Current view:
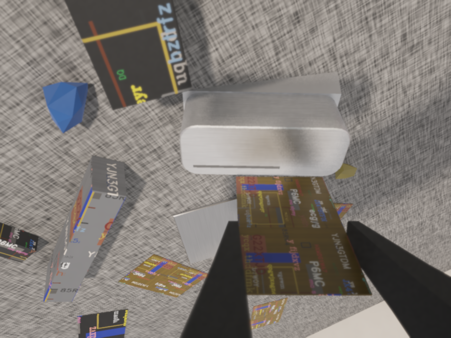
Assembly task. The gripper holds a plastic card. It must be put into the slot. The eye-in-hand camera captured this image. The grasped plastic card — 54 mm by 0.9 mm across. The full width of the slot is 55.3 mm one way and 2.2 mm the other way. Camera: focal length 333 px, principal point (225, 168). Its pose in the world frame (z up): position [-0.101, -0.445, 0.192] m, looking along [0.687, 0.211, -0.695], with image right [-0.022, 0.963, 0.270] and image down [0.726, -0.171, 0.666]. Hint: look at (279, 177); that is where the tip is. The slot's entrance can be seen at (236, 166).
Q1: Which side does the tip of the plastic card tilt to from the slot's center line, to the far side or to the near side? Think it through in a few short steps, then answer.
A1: If it were straight, the plastic card would be seen about 46° from end-on
It's seen about 35° from end-on
Its back end leans 46 - 35 = 11° to the near side, so its tip points to the far side
Answer: far side

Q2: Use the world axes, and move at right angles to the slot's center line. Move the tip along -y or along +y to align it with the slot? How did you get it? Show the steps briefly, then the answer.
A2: Move right ≈ -26.0 mm, along [-0.16, 0.95, 0.27]
Move to the far side ≈ -5.7 mm, along [0.99, 0.15, 0.04]
y: -26.0 × 0.95 + -5.7 × 0.15 = -25.6 mm
Answer: -y

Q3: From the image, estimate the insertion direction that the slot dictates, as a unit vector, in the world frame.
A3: [0.00, 0.27, -0.96]

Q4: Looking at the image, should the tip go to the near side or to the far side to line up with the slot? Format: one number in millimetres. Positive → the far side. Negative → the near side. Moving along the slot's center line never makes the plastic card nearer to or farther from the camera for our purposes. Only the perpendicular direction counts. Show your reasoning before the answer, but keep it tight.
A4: Tip at (279, 177), slot at (236, 166)
Gap along the axis ≈ 7.1 mm
Pushed straight in, it lands at (277, 169)
Its miss has a component of 6.4 px to the far side
Scale that way ≈ 1.13 px/mm
Offset = 6.4 / 1.13 = 5.7 mm
Answer: -5.7

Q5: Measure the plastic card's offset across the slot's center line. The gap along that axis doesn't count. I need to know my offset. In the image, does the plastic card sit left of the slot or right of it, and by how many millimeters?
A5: Right of it, 26.0 mm

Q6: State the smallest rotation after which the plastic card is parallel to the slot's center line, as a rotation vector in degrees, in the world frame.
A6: [0, 10, 3]

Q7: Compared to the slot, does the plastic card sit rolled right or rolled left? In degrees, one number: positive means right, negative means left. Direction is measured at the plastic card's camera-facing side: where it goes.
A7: -1

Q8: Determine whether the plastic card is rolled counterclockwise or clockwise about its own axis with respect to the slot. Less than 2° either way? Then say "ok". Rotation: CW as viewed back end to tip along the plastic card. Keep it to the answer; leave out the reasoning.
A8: ok
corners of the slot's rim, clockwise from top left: (193, 164), (279, 166), (279, 168), (193, 167)
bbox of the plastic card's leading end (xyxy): [238, 176, 320, 177]
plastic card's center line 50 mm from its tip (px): (292, 233)
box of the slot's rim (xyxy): [193, 164, 279, 168]
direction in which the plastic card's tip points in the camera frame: [0.01, -0.54, 0.84]
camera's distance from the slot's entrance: 21.3 cm
